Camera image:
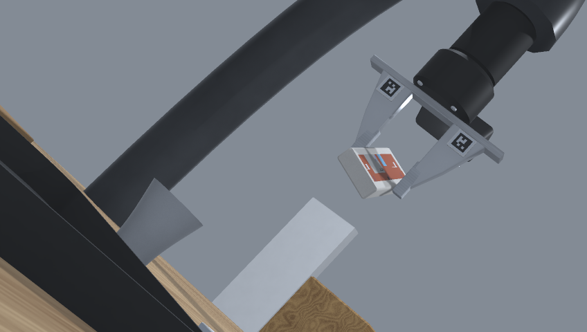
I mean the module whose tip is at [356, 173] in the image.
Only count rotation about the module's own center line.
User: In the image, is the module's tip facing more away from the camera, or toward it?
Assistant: toward

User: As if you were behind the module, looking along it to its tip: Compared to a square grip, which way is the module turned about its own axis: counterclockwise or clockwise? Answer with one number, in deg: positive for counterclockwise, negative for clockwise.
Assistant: +19

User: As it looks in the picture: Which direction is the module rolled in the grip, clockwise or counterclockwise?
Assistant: clockwise
